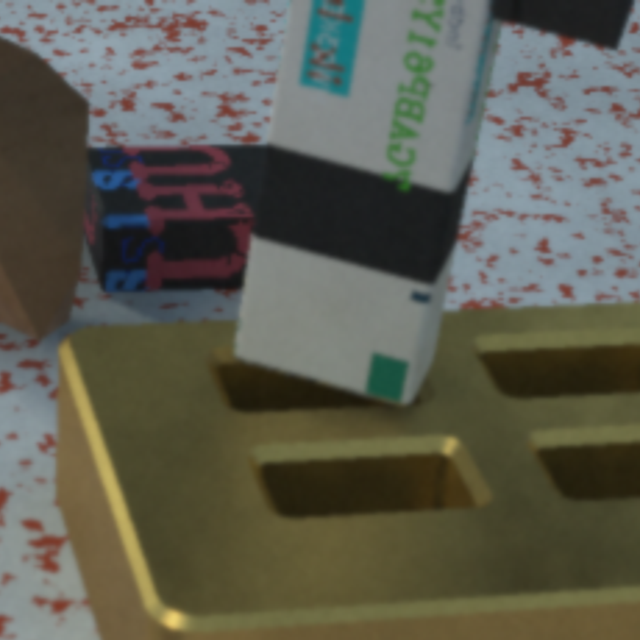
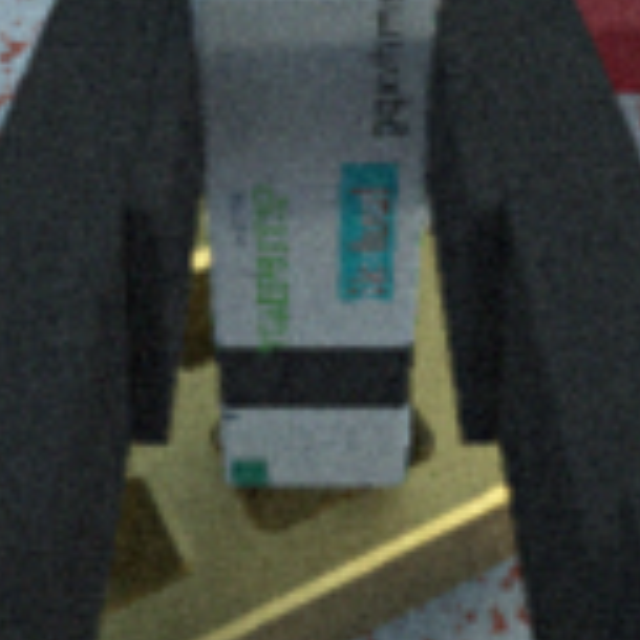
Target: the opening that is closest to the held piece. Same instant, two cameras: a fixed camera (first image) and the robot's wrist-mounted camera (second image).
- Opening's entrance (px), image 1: (319, 375)
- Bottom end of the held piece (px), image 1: (332, 363)
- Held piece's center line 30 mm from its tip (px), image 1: (385, 73)
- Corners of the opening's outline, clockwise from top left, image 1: (213, 353), (398, 344), (426, 397), (237, 407)
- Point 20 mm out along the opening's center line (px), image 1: (336, 179)
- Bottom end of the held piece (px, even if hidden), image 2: (314, 442)
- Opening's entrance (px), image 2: (323, 439)
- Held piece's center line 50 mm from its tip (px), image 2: (314, 83)
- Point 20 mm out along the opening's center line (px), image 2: (344, 323)
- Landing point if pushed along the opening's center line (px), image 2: (313, 448)
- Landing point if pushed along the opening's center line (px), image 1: (331, 372)

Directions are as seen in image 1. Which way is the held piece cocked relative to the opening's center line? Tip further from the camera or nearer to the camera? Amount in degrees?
Further, 3.2°

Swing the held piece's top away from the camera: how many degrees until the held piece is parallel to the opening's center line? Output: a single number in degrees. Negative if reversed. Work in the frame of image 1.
3.2

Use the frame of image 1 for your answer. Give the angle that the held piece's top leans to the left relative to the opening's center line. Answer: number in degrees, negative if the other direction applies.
-4.6

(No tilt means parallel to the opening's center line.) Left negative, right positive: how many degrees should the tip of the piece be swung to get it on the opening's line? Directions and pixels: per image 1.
4.6°

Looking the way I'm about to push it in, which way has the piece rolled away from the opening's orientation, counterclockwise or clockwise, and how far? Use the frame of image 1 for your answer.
Clockwise, 28.7°.

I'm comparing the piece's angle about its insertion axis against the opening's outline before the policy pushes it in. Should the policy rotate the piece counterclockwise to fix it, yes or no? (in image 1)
Yes.

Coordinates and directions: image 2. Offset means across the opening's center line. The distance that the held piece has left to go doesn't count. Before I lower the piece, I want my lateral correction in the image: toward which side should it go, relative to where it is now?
The right.

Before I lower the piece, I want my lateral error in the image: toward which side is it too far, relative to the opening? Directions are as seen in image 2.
The left.
